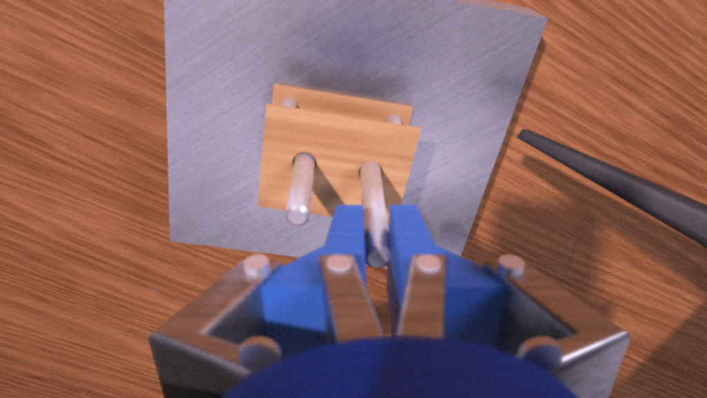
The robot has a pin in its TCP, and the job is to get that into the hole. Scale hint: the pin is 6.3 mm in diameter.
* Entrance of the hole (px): (370, 172)
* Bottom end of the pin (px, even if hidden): (370, 169)
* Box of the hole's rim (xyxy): [358, 162, 382, 183]
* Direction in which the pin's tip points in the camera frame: [0.00, -0.48, 0.88]
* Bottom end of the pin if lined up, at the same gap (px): (370, 173)
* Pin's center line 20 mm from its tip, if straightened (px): (374, 202)
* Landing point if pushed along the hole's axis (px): (370, 168)
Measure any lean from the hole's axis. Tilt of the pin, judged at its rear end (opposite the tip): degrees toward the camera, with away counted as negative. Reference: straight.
3°
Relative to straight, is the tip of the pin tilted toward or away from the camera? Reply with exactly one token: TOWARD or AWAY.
AWAY
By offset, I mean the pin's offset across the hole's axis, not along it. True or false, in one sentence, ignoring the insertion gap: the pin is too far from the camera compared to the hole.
False, it is not too far from the camera.
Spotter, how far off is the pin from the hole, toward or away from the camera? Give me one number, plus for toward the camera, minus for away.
+1.4 mm
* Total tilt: 3°
